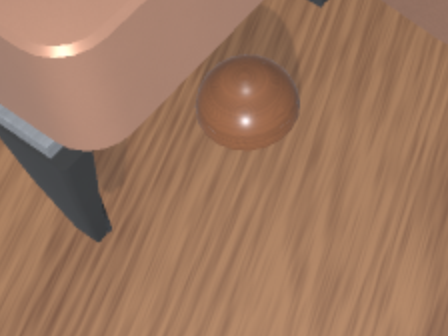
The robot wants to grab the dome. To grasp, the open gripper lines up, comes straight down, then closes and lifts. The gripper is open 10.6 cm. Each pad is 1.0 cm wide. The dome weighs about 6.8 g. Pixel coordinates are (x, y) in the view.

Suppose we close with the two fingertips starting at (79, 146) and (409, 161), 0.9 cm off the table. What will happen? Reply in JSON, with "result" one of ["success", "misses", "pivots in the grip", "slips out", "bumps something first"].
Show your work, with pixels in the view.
Way in: clear.
Between the pads: nothing. They close 0.4 cm to the side of it.
Answer: {"result": "misses"}
